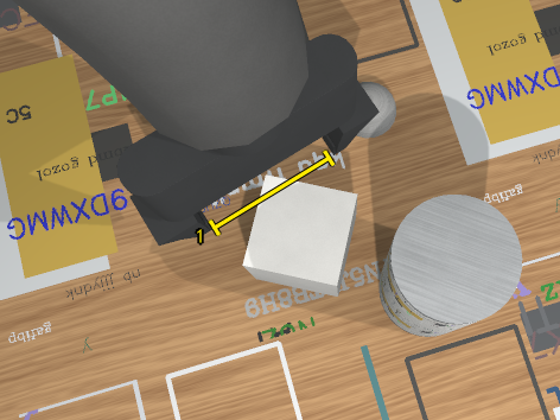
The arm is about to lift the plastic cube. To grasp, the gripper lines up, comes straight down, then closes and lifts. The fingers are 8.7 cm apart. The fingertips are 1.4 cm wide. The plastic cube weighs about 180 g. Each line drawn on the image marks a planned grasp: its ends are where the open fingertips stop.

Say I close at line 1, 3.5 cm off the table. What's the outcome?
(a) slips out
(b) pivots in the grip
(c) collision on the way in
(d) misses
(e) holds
a
